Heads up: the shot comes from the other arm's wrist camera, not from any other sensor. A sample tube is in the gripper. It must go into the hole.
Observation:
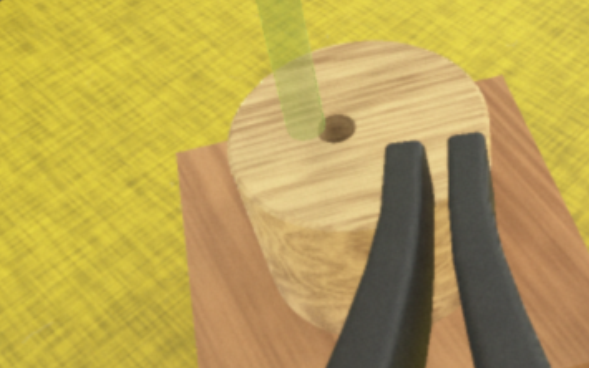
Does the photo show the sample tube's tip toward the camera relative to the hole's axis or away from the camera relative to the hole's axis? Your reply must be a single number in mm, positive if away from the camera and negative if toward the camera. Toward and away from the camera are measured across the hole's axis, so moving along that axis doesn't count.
-4.6
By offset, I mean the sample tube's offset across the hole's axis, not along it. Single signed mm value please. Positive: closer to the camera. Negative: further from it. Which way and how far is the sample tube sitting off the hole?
4.6
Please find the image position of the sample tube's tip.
(306, 129)
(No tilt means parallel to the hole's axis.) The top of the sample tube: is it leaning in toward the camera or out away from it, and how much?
Out away from the camera, 7 degrees
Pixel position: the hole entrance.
(336, 128)
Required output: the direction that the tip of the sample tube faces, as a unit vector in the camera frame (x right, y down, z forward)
[0.04, 0.74, 0.67]
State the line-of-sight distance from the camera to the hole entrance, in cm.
19.2 cm
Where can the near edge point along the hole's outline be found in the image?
(340, 142)
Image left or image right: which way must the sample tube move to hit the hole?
Image right
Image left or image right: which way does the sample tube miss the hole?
Image left
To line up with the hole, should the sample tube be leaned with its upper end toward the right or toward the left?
Its upper end should be leaned toward the left.
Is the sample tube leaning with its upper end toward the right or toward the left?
Its upper end is leaning toward the right.
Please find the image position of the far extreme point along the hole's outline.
(332, 115)
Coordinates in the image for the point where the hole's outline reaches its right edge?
(355, 123)
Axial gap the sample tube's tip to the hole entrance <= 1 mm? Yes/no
no
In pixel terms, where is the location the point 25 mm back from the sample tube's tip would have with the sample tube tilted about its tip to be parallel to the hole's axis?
(282, 39)
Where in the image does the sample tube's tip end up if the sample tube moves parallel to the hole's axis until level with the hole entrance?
(312, 149)
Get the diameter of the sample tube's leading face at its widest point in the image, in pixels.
35 px
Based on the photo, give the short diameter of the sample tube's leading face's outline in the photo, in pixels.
21 px
